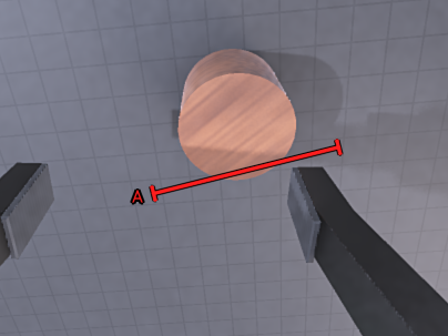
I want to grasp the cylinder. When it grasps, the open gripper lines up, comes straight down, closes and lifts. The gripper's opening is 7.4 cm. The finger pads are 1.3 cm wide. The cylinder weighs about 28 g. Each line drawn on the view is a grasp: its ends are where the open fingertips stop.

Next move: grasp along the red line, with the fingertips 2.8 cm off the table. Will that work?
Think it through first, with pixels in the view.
Open fingertips: (153, 193) and (338, 147)
Way in: clear.
The fingers overlap it by 0.6 cm from their tips.
They only catch its edge, so the first finger pushes it aside.
Answer: No
